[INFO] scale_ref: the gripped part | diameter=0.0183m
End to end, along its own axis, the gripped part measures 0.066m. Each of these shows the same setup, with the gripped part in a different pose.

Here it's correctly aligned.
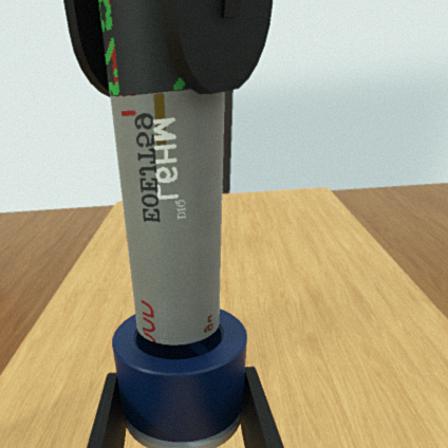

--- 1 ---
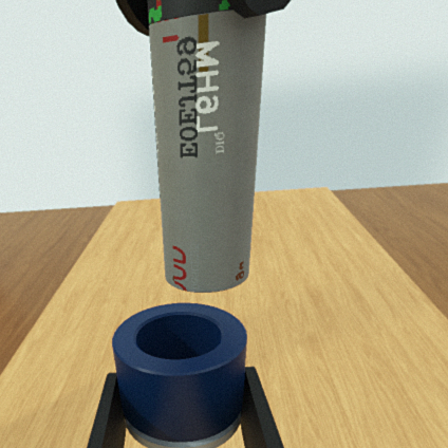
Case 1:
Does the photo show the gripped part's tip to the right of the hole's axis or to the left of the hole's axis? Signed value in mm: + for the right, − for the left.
6.6
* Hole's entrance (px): (178, 333)
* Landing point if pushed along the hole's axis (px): (206, 318)

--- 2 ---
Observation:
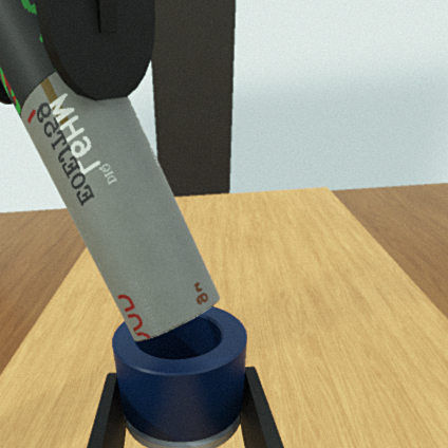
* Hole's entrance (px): (178, 333)
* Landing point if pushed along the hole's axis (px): (179, 359)

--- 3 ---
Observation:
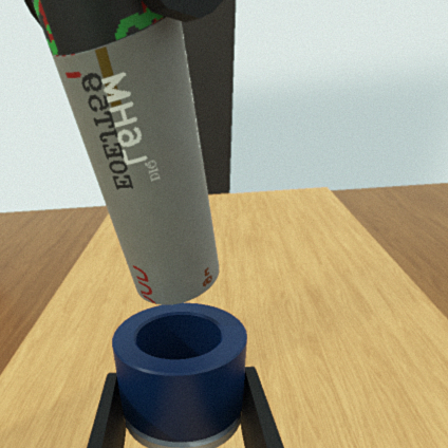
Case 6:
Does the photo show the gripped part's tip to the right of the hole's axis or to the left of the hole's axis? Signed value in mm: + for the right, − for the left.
0.3
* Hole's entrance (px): (178, 333)
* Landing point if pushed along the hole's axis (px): (179, 326)

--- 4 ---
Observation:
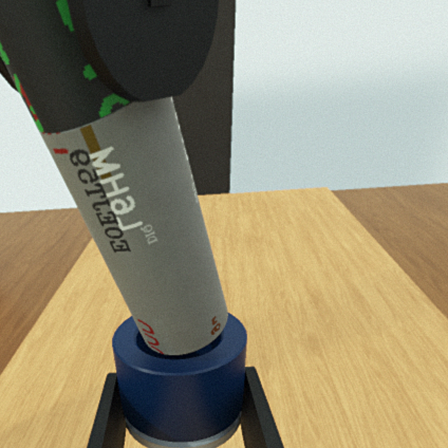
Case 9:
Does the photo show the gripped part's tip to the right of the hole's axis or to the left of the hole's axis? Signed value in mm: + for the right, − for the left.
1.5
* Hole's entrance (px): (178, 333)
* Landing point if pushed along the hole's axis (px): (185, 345)

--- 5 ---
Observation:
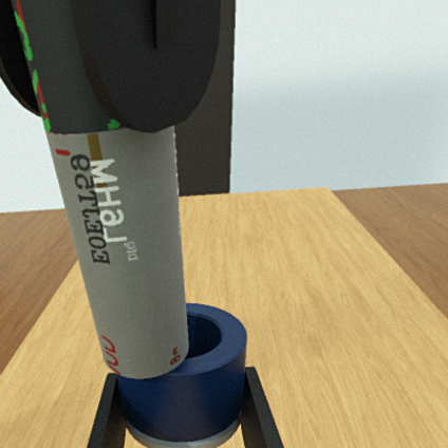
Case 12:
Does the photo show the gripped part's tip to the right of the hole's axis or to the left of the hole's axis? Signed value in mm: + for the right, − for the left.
-7.4
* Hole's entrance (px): (178, 333)
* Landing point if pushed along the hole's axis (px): (145, 354)

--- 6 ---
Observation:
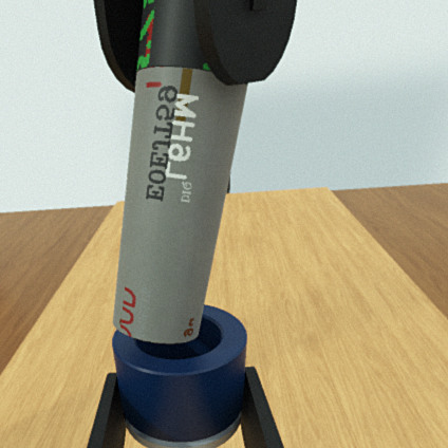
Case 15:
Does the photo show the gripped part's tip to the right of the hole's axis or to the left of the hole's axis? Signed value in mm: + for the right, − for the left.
-4.9
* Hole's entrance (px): (178, 333)
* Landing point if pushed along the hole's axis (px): (156, 346)

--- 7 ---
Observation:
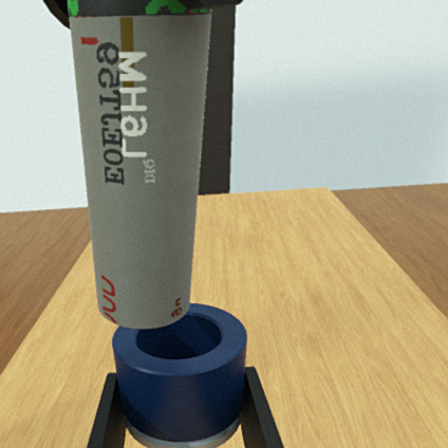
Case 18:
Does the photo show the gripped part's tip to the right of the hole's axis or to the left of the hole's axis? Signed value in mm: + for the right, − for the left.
-6.9
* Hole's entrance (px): (178, 333)
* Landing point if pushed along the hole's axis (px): (148, 351)
